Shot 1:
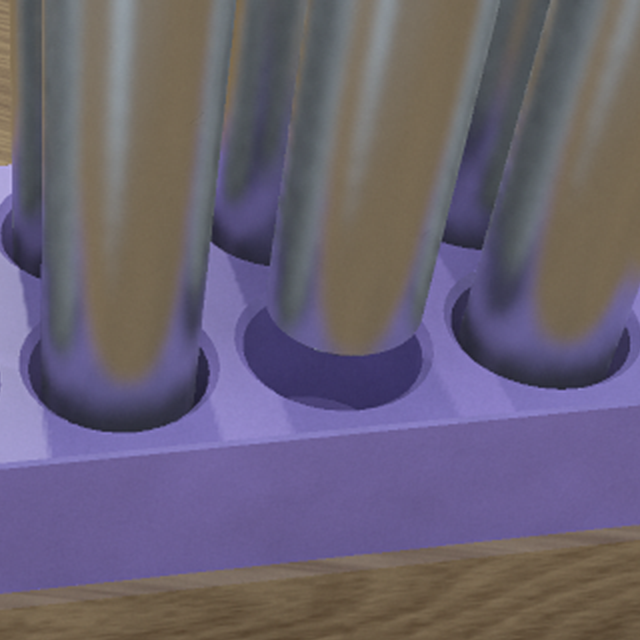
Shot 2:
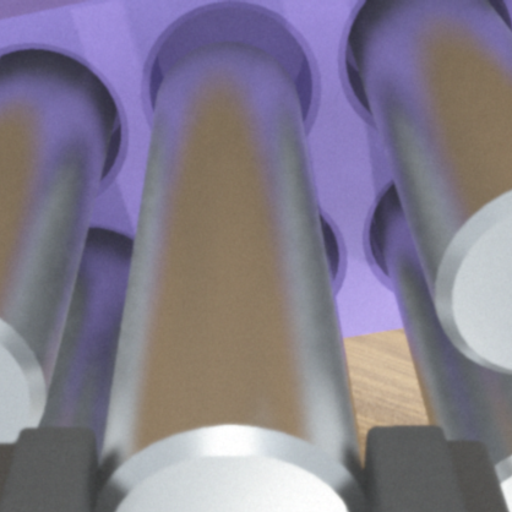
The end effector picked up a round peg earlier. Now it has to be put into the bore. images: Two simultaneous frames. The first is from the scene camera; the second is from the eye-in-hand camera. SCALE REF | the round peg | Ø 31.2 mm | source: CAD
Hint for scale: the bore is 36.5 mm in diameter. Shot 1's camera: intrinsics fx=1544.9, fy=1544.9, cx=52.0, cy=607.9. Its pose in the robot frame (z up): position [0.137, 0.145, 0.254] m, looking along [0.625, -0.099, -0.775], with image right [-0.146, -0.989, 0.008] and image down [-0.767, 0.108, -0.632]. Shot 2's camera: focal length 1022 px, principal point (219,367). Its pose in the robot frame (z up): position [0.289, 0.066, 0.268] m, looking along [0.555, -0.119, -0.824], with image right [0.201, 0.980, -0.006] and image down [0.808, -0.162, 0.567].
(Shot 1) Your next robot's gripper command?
It's lined up and straight, so slide it straight in.
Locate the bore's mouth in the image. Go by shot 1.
(333,342)
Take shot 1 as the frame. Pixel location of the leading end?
(342,310)
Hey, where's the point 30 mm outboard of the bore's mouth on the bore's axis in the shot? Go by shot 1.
(357,219)
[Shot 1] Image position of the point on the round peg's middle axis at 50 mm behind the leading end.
(385,86)
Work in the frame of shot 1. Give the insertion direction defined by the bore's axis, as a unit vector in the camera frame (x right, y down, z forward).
[-0.01, 0.63, 0.77]
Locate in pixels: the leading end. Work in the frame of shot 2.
(227,110)
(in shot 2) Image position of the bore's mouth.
(230,93)
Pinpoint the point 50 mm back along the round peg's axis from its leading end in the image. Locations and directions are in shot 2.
(228,212)
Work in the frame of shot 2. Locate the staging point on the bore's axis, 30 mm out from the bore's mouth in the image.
(231,146)
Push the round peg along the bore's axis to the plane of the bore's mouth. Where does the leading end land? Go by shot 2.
(227,98)
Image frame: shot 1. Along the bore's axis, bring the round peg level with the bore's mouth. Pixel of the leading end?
(337,338)
